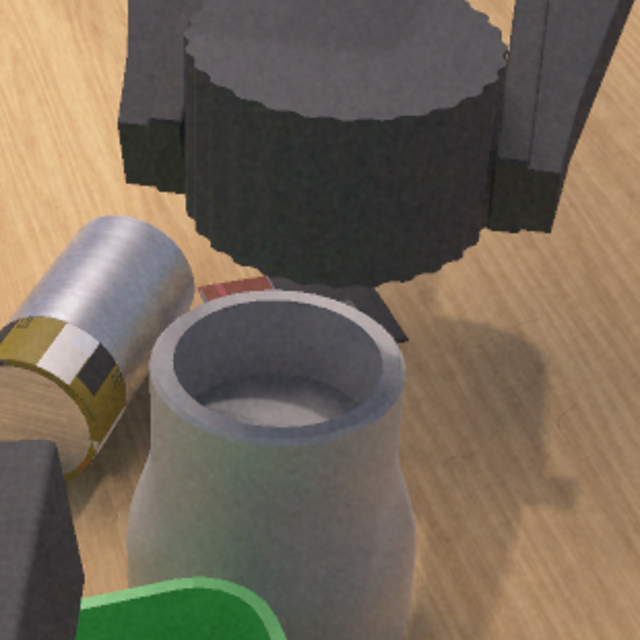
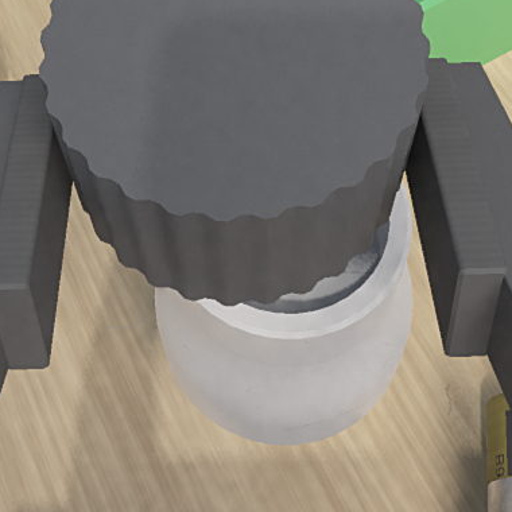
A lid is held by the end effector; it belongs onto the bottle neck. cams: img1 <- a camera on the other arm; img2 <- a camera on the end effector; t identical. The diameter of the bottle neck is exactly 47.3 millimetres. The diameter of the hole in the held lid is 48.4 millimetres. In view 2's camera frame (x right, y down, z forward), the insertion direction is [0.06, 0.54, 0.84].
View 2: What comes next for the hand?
Shift the lid 8.6 mm right and 3.5 mm away from the camera. Then guide it straight on.
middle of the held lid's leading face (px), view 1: (337, 201)
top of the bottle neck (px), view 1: (278, 360)
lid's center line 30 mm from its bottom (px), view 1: (345, 43)
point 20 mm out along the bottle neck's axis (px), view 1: (281, 270)
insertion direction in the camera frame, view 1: [-0.05, 0.78, 0.63]
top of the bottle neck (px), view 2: (286, 213)
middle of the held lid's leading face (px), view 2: (236, 147)
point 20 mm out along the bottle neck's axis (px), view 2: (288, 166)
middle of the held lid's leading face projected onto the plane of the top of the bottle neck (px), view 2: (240, 230)
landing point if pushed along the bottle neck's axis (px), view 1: (327, 356)
